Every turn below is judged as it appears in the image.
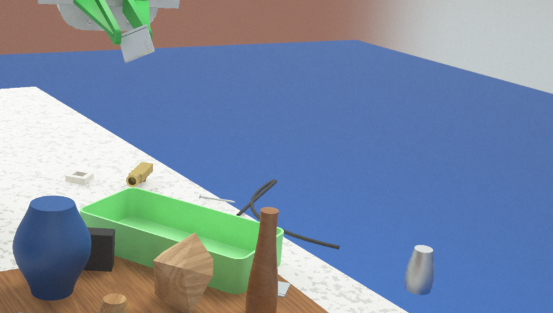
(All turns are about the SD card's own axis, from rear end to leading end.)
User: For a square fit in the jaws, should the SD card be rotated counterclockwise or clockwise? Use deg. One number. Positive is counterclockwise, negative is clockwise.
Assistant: -29
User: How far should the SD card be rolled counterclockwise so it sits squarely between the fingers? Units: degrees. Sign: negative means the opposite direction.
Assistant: -29
